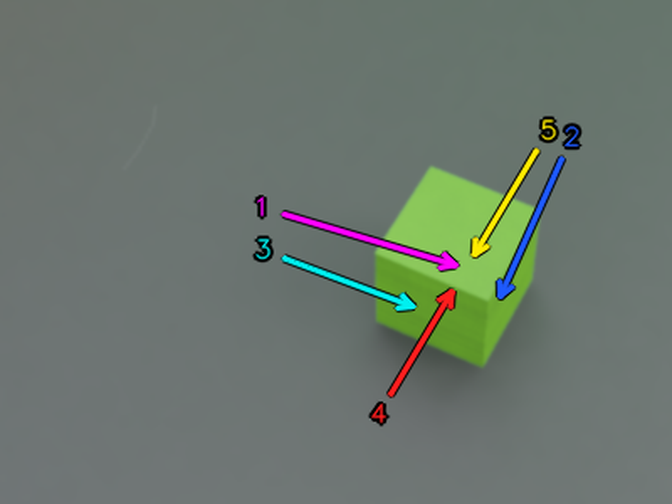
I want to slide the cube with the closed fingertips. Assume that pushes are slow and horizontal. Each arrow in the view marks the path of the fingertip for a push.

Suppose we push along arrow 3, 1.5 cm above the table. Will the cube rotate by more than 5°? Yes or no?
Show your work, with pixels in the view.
The push goes from [284, 258] to [412, 306].
In the view, it goes mostly right.
The center of mass is at [456, 266].
The push's line passes below the center of mass.
Pushing right, below the center of mass, turns it counterclockwise.
Answer: Yes
